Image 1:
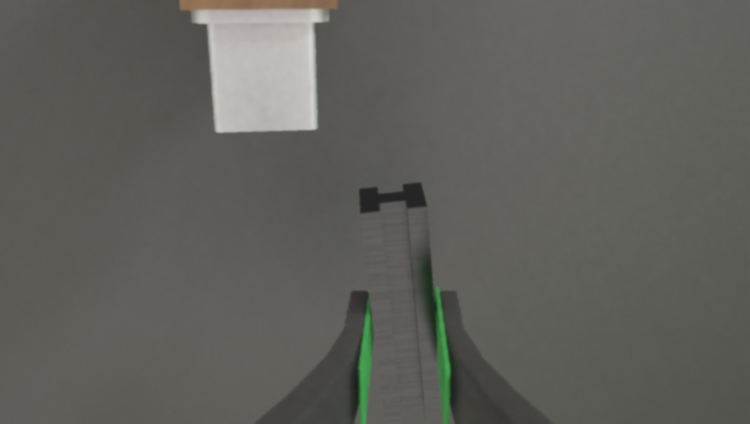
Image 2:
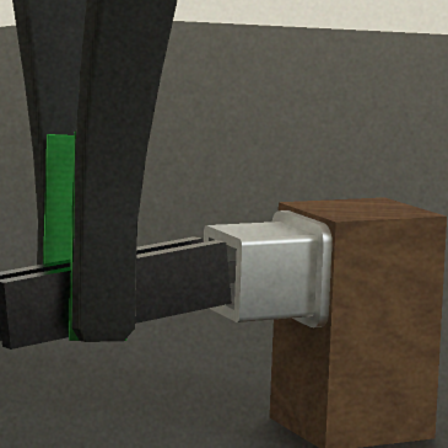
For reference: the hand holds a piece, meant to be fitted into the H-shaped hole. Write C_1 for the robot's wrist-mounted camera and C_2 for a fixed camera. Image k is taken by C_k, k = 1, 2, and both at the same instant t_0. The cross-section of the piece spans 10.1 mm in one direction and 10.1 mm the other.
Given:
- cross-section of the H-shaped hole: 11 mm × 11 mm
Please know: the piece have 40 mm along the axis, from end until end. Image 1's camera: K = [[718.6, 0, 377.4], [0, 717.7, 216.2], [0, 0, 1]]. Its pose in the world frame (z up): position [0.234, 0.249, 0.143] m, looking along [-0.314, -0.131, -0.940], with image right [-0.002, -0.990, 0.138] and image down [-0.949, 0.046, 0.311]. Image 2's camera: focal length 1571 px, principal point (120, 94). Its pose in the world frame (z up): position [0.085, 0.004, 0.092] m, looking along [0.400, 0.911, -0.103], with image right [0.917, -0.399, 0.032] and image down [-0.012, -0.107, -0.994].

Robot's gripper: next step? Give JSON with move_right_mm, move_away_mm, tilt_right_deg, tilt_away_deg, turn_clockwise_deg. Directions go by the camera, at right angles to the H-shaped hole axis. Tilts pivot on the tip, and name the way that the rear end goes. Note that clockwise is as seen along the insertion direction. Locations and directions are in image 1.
{"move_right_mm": -19.0, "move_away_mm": 3.9, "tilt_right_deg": -6, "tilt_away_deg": -5, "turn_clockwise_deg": 6}

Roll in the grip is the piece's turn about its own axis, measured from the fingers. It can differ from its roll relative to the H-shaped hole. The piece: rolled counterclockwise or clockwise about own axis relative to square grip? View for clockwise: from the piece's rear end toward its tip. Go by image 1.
clockwise
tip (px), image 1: (391, 197)
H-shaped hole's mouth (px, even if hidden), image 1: (267, 121)
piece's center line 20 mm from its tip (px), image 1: (402, 307)
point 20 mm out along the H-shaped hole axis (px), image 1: (273, 242)
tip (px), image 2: (212, 269)
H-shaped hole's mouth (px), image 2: (221, 272)
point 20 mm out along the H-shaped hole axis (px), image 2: (118, 279)
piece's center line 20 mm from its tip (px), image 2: (106, 290)
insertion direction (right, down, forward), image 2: [0.92, -0.01, 0.40]
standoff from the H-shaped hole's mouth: 12 mm
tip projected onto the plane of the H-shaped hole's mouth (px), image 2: (273, 265)
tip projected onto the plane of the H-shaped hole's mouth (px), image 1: (392, 124)
